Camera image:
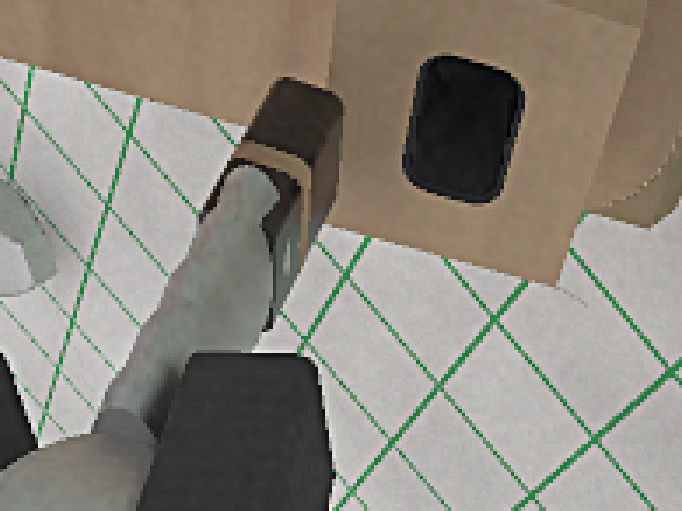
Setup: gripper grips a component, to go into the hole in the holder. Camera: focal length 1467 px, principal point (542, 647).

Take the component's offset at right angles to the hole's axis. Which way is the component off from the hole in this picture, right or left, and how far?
Left, 10.5 mm
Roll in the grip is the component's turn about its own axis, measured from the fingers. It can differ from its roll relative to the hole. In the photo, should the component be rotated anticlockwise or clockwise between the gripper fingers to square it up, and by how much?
It should be rotated 12° anticlockwise between the fingers.
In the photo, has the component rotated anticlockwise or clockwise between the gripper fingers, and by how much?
It has rotated 12° clockwise between the fingers.
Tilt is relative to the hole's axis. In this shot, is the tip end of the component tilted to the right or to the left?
It's tilted to the right.
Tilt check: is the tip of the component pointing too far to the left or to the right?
right
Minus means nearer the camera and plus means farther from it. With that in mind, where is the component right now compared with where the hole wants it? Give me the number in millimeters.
+5.0 mm
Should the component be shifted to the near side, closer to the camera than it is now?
Yes
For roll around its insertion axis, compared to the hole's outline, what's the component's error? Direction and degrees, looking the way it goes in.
Counterclockwise 3°
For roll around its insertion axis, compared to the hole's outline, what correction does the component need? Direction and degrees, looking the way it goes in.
Clockwise 3°
